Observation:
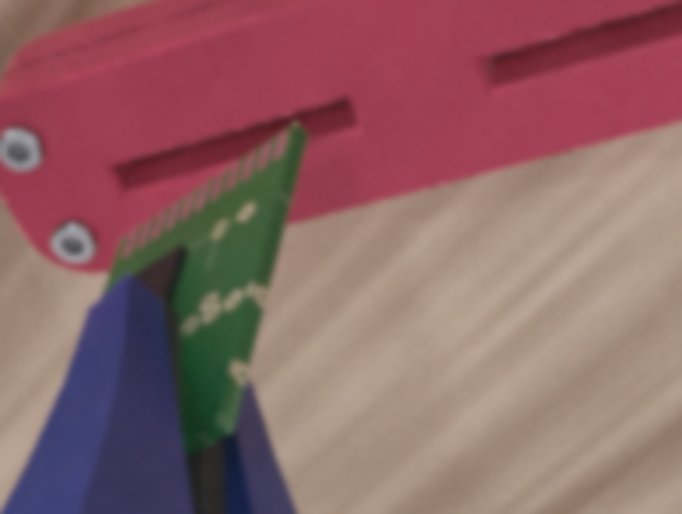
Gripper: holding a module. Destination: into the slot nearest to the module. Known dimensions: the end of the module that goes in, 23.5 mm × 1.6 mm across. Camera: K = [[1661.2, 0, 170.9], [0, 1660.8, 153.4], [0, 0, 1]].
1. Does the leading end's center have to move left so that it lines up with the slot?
No
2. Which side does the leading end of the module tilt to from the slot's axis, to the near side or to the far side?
Near side
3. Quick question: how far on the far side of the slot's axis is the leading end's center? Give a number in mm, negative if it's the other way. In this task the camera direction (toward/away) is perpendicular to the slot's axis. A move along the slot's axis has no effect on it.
-1.2
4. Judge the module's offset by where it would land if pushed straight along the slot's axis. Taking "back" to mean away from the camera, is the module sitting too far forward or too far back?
too far forward
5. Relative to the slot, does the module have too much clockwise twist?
No.
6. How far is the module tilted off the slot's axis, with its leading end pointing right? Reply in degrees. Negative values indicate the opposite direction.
1
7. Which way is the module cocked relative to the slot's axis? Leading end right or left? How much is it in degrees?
1° right
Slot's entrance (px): (232, 149)
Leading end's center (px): (211, 187)
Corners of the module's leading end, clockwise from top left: (122, 237), (297, 121), (309, 133), (134, 247)
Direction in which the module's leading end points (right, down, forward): [0.22, -0.63, 0.75]
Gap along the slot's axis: 8.4 mm
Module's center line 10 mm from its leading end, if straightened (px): (193, 253)
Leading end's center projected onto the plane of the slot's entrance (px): (225, 137)
